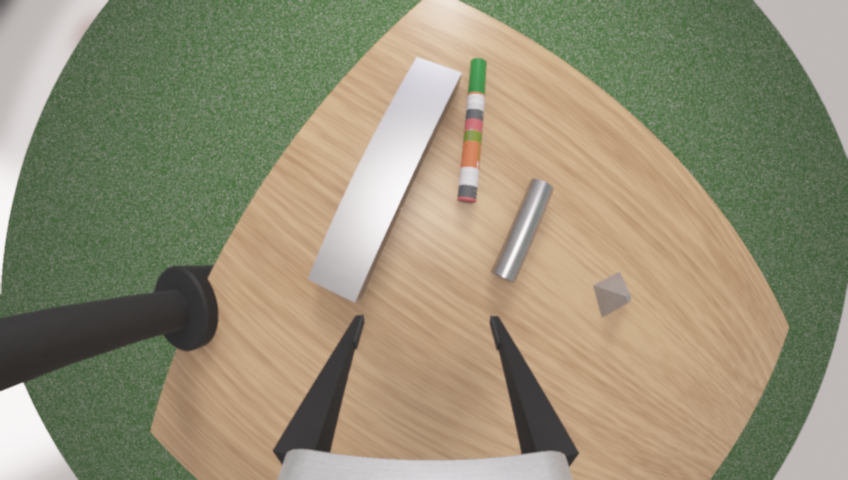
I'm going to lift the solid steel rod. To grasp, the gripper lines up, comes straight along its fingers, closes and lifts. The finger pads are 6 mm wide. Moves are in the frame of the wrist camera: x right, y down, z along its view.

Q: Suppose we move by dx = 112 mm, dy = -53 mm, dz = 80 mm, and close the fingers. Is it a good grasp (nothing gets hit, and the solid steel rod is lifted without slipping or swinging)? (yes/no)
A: no

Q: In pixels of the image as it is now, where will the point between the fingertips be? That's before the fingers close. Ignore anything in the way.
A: (555, 231)

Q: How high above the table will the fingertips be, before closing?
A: 9 mm

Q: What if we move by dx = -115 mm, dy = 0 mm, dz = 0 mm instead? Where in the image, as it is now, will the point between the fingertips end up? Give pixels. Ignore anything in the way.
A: (246, 311)

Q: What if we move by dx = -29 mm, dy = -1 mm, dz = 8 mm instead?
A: (378, 314)

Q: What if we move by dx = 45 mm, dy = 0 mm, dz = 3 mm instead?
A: (503, 316)

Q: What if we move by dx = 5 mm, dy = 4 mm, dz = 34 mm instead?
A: (433, 313)
